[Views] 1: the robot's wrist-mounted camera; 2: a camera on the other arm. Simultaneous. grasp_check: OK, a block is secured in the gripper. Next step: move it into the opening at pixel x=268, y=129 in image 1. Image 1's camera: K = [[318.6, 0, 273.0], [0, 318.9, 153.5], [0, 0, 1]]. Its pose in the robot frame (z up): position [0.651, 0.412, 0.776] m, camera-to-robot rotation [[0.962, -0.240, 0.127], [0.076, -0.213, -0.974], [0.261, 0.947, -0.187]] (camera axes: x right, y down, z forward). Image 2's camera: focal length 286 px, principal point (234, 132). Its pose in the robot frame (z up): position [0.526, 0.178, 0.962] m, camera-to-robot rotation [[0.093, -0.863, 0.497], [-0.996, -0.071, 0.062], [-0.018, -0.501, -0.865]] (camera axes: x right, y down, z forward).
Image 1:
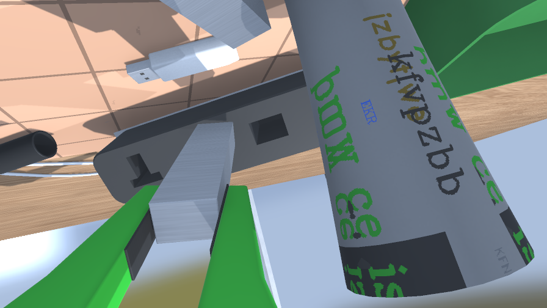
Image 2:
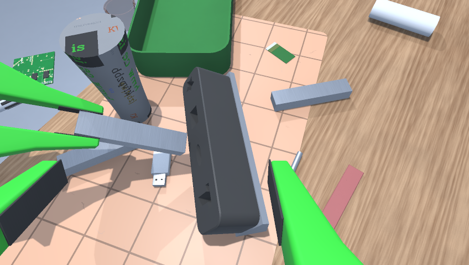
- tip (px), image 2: (183, 144)
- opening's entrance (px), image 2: (194, 117)
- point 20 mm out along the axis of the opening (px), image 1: (268, 142)

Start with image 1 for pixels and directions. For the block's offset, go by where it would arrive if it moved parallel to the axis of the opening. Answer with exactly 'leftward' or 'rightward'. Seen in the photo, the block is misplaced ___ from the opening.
leftward
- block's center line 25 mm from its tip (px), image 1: (211, 149)
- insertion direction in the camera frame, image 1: [0.00, -0.42, 0.91]
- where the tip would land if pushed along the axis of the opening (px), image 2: (192, 145)
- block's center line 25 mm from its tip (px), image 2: (157, 139)
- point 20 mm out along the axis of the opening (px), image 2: (174, 113)

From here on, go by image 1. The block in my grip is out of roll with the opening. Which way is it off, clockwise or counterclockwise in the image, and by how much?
Clockwise, by 16°.

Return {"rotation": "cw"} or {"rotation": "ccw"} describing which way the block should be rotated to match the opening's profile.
{"rotation": "ccw"}
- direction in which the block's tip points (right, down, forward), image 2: [0.87, 0.20, 0.45]

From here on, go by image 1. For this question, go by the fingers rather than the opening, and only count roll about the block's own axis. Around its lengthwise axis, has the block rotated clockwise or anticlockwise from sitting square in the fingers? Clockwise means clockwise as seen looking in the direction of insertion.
anticlockwise
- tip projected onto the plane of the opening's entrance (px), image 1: (219, 128)

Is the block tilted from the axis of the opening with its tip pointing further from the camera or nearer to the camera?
further

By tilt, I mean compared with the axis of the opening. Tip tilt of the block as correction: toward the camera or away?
As correction, the tip should be tilted 6° toward the camera.
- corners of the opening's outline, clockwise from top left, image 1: (248, 123), (281, 113), (288, 135), (256, 145)
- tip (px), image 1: (216, 134)

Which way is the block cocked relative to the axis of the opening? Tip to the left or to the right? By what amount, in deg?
3 degrees left

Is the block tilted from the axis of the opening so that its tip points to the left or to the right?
left

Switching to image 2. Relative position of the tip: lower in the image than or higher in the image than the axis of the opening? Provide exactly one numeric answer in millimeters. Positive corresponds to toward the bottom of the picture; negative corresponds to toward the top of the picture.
27.4

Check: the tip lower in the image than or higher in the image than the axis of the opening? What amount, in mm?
27.4 mm lower

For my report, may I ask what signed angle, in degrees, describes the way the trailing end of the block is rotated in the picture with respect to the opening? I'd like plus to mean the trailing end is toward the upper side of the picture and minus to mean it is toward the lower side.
+3°

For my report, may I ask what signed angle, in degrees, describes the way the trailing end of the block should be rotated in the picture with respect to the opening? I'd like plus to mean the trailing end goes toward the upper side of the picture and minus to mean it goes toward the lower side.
-3°
